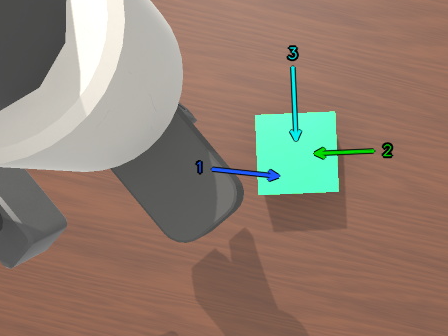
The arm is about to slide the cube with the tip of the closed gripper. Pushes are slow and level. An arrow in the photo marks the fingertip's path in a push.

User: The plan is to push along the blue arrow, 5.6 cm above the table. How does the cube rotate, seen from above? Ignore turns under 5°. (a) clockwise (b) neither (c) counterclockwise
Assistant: c
